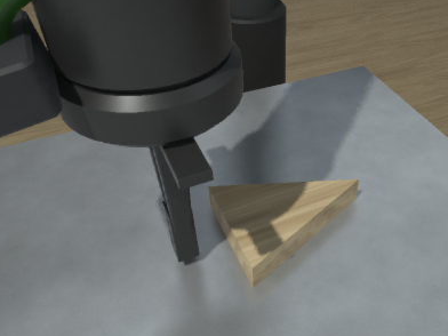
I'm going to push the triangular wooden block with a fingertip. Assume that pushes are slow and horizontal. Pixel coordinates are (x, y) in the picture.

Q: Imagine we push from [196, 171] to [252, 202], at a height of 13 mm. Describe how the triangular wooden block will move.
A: It slides, and turns counterclockwise by about 20° (seen from above).
